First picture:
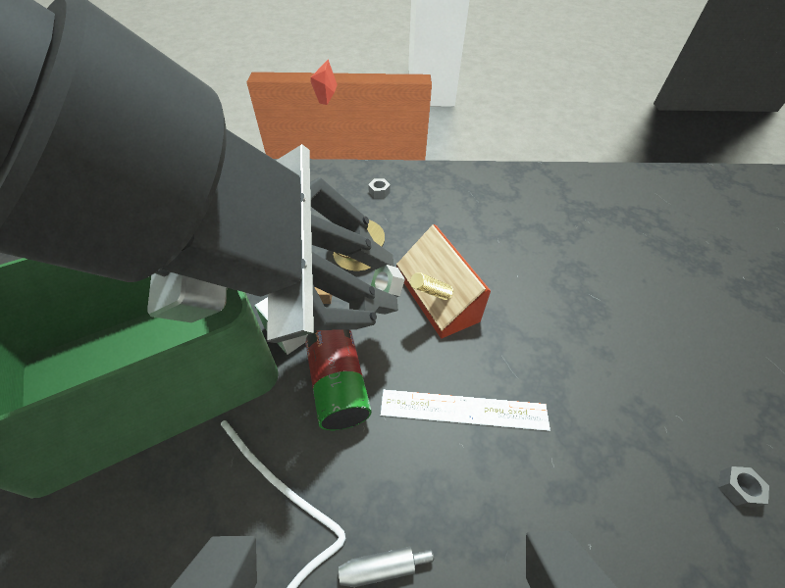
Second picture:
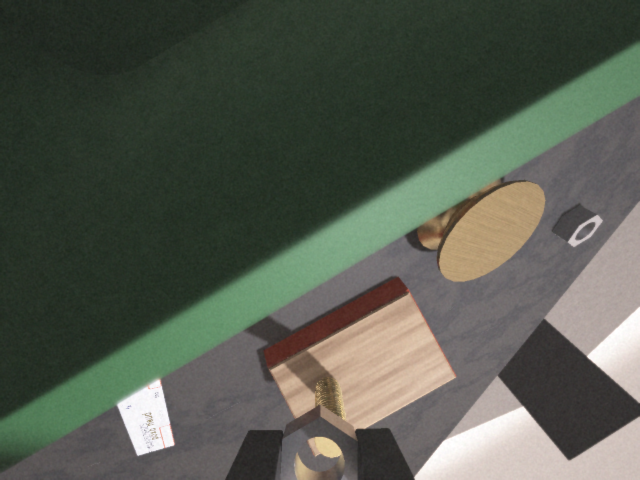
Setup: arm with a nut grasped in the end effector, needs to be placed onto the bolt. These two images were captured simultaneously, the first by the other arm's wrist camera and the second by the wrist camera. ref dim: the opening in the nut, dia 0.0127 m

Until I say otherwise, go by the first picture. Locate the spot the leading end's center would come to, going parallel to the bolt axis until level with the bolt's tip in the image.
[408, 289]

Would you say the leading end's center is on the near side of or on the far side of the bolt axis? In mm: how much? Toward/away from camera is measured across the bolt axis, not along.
4.3 mm to the far side

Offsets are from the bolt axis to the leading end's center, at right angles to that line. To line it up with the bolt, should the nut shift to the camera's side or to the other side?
the camera's side

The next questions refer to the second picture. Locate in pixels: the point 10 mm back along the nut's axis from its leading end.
[319, 464]

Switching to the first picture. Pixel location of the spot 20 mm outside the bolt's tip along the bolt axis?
[398, 273]

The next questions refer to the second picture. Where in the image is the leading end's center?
[319, 446]

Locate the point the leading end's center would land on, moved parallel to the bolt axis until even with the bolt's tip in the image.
[319, 416]

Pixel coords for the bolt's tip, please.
[331, 440]

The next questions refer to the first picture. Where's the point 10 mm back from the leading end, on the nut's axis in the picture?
[381, 281]

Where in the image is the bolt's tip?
[416, 280]

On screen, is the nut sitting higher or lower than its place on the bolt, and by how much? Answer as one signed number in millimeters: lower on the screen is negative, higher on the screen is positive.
-7.8 mm

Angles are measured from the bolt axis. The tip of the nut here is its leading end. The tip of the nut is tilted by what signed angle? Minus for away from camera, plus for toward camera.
+8°

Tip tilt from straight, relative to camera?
8° toward the camera.

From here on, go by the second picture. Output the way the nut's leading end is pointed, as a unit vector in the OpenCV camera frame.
[0.00, 0.20, 0.98]

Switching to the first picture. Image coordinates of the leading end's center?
[393, 284]
